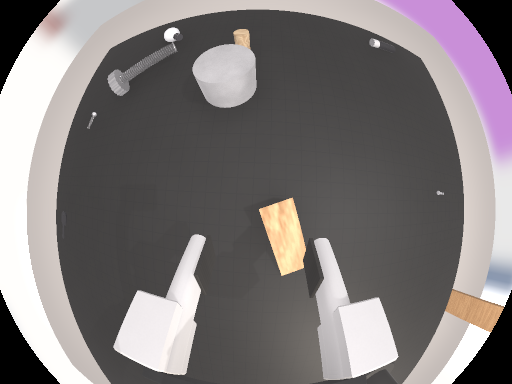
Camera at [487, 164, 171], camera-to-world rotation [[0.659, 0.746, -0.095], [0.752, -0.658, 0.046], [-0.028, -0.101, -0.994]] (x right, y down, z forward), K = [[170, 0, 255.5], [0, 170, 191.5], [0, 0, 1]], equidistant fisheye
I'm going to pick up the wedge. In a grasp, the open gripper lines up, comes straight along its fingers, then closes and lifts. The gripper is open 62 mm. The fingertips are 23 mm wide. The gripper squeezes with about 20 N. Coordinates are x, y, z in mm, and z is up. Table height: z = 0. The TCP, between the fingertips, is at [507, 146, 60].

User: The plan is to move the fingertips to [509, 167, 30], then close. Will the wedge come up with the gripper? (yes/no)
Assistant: no
